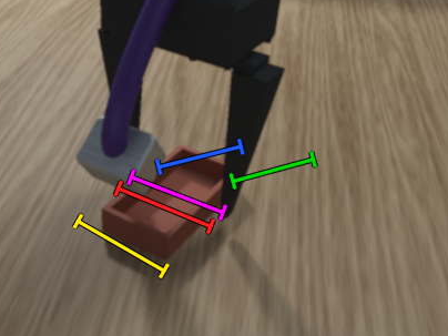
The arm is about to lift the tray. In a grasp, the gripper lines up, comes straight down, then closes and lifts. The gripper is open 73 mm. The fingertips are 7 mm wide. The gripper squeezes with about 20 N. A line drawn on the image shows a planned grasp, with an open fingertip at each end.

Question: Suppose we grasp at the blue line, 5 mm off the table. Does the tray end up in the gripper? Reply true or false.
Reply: false
